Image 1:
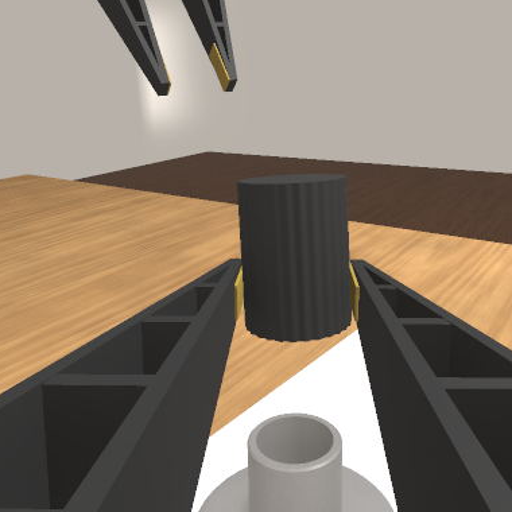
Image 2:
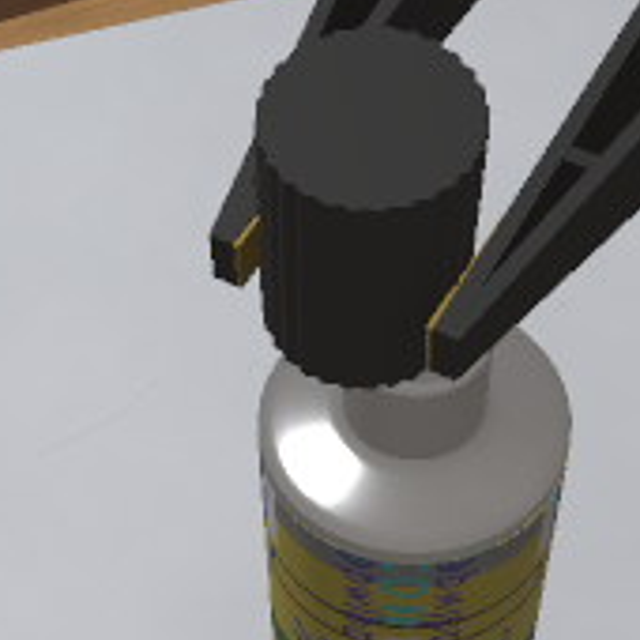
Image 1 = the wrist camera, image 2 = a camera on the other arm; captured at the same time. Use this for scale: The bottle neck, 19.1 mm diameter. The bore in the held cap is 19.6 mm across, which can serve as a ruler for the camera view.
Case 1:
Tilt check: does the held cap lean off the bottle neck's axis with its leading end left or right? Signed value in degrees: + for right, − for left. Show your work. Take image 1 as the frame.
Leading end at (298,321)
30 mm back along its center line: (292,186)
If it were straight, that would be at (297,186)
The difference has a component of 5.1 px left
At about 4.66 px/mm, that's 5.1 / 4.66 = 1.1 mm
Its tail end leans asin(1.1 / 30) = 2° that way, so its leading end points right
Answer: 2
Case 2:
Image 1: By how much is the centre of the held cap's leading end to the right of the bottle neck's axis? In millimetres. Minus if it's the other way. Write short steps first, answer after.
Leading end at (298,321), bottle neck at (294,438)
Gap along the axis ≈ 19.6 mm
Pushed straight on, it lands at (299,404)
Its miss has a component of 4.7 px right
Scale that way ≈ 4.67 px/mm
Offset = 4.7 / 4.67 = 1.0 mm
Answer: 1.0
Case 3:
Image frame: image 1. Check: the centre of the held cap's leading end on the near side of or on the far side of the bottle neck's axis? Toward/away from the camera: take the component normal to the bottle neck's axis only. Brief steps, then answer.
Image 1: leading end at (298,321), bottle neck at (294,438)
Image 2: leading end at (363,303), bottle neck at (418,333)
Let g be the gap along the axis, d the offset away from image 1's camera, and s the offset to the right in image 1
s ≈ 1.0 mm
In image 1 it looks 23.3 mm out along the axis: 0.84 g + 0.55 d = 23.3
In image 2 it looks 3.1 mm out along the axis: 0.6 g - 0.72 d + 0.35 s = 3.1
Solving: g = 19.6 mm, d = 12.5 mm
Answer: far side
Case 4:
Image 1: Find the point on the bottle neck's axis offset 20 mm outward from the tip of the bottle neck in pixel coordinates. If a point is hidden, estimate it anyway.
(293,344)
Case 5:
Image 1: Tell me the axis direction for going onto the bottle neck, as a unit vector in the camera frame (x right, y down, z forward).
[0.01, 0.99, 0.13]
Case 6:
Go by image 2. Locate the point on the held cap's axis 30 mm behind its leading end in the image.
(371,127)
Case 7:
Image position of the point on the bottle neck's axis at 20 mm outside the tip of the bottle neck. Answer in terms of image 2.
(423,228)
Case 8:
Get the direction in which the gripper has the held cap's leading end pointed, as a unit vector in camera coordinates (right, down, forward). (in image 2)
[0.06, 0.43, 0.90]
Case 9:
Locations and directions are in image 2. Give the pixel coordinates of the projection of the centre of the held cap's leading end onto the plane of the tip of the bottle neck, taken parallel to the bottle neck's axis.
(362,402)
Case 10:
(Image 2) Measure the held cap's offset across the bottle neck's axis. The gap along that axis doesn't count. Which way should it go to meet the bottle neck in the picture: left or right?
Right
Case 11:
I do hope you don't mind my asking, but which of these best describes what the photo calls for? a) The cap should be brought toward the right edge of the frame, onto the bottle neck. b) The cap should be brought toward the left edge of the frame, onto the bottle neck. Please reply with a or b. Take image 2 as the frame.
a
